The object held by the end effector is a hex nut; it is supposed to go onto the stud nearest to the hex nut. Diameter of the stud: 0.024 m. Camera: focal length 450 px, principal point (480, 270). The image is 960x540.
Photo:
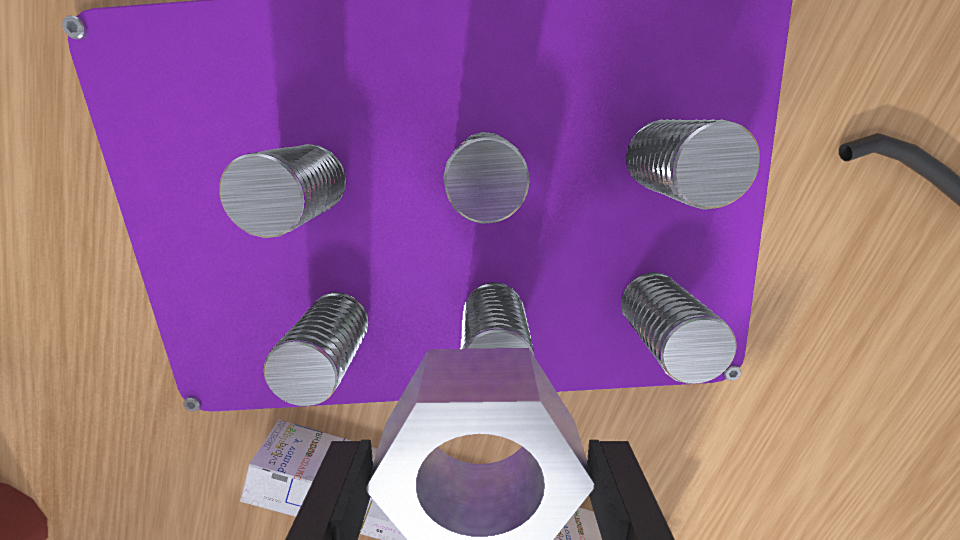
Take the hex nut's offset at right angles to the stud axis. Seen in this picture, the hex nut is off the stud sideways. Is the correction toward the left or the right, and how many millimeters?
Toward the right, 5 mm
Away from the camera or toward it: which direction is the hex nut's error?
Toward the camera.
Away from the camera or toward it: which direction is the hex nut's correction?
Away from the camera.
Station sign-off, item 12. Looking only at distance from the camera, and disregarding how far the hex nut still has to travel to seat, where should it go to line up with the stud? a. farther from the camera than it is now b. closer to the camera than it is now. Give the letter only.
a
